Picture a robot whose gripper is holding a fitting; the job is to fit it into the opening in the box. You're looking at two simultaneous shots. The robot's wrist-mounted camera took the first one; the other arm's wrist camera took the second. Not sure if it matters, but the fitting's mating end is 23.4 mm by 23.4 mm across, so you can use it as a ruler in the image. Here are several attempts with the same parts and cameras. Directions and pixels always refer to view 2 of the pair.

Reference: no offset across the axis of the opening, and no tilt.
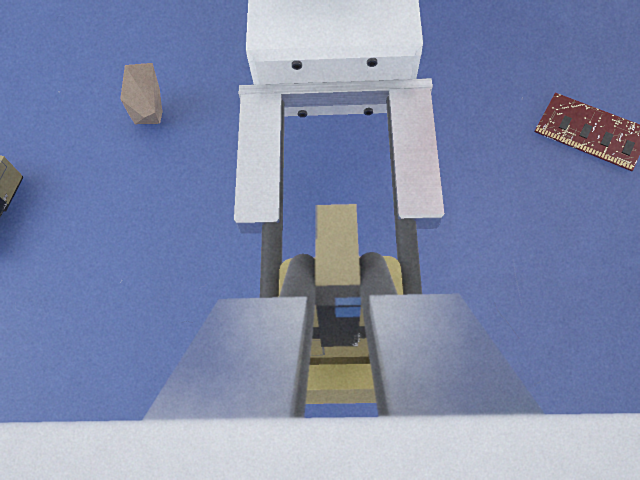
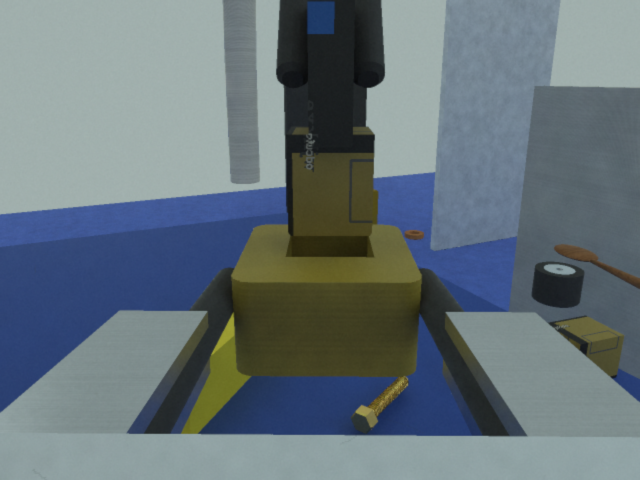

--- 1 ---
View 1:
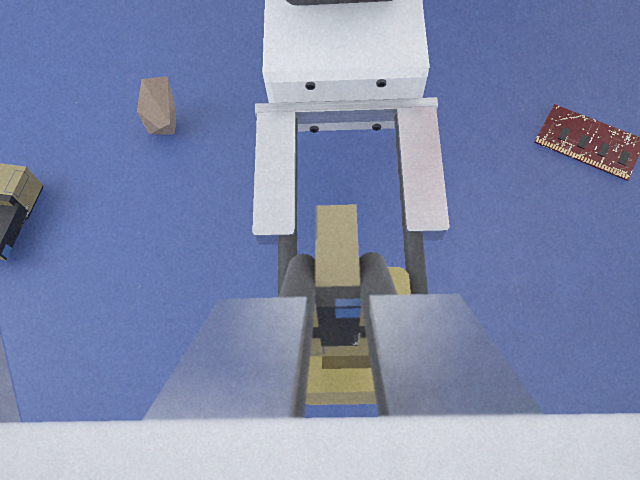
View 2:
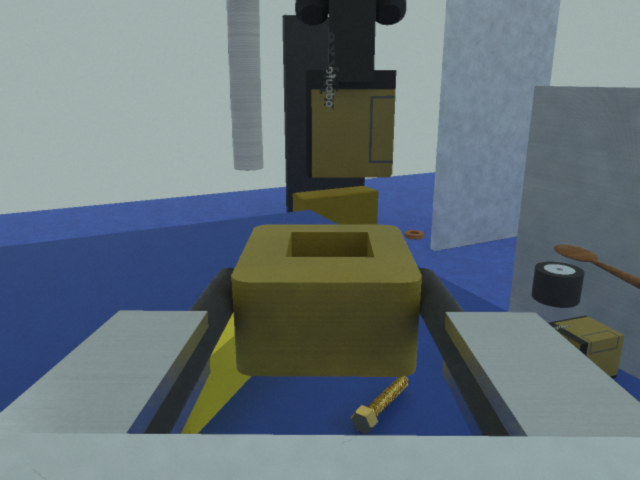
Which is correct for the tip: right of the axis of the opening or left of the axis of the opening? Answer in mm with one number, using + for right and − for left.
5.2
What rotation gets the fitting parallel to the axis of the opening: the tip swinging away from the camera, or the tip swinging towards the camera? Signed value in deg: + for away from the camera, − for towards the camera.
0.4
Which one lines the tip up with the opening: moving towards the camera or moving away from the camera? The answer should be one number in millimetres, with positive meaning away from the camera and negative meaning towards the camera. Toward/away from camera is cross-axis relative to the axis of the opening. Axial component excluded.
-2.0
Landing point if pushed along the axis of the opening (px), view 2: (346, 241)

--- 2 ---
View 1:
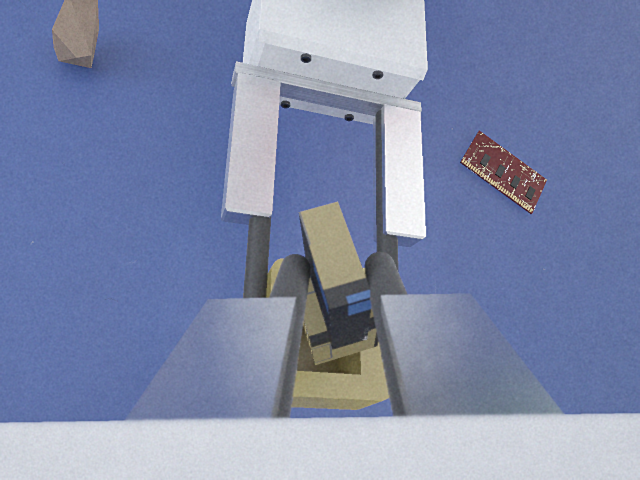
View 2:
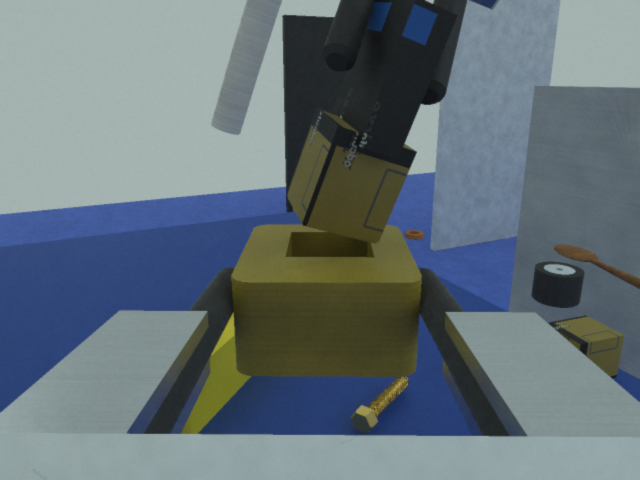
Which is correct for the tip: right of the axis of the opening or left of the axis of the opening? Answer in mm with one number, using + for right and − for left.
-0.1
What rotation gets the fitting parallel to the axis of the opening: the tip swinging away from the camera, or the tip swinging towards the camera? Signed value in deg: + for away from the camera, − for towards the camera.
-2.4
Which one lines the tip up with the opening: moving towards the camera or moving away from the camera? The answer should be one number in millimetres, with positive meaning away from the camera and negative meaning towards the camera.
2.8
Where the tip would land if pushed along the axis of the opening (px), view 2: (329, 246)

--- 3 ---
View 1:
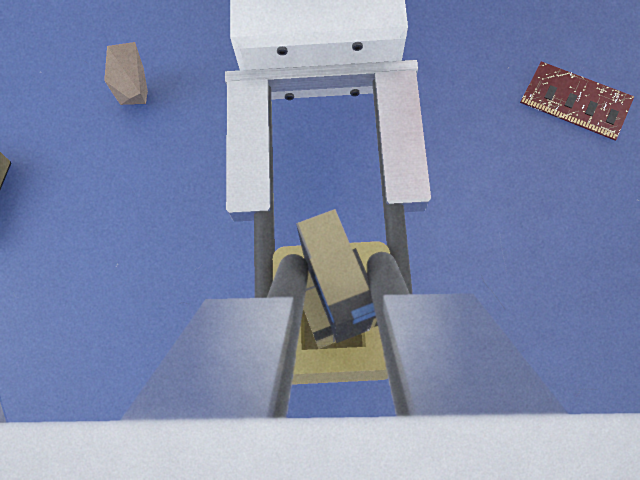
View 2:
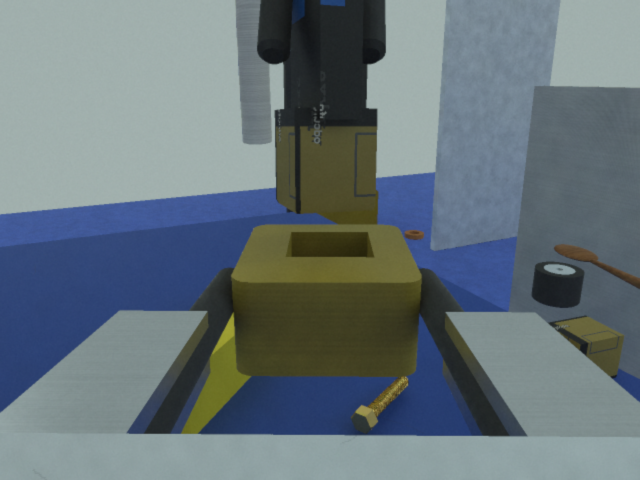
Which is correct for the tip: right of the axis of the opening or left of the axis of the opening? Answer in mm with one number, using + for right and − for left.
-1.9
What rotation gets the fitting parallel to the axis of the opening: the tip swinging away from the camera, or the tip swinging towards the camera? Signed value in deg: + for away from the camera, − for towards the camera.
5.1
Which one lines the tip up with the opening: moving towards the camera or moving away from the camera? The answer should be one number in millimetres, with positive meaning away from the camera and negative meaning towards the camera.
0.0
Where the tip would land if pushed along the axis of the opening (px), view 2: (323, 243)

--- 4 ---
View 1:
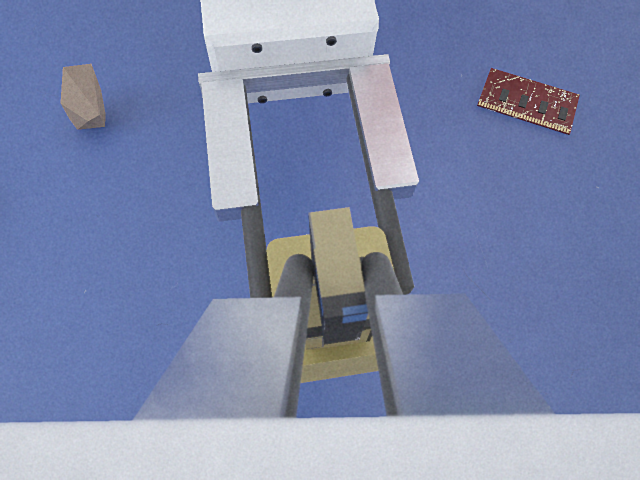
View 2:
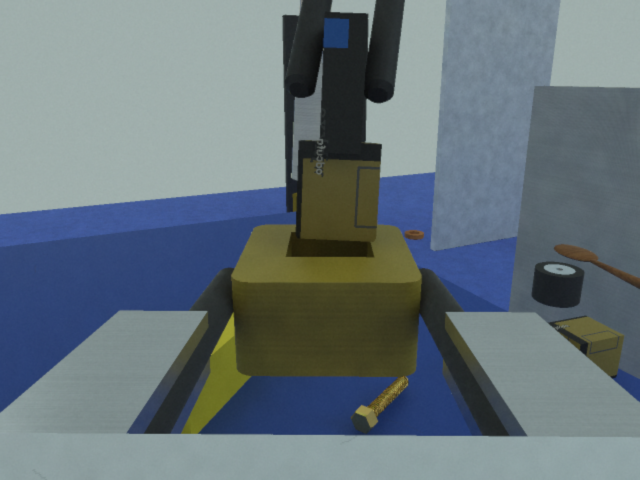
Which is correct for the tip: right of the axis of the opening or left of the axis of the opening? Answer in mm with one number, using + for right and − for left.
1.7
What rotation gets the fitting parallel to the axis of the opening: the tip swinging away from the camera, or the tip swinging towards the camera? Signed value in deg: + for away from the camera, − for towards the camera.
6.1
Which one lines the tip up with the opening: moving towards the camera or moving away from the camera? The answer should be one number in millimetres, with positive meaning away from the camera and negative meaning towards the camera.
-5.1
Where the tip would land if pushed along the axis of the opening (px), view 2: (335, 238)
